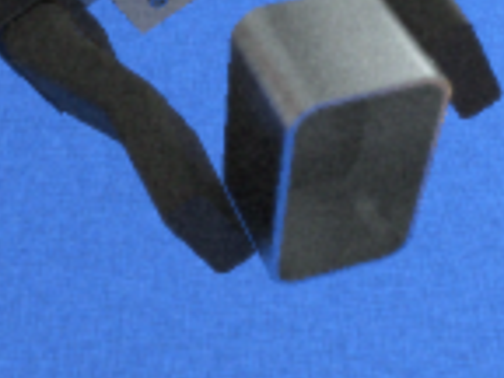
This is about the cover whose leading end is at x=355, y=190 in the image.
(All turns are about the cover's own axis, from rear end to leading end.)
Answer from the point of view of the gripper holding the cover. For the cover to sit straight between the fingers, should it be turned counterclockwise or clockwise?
Clockwise
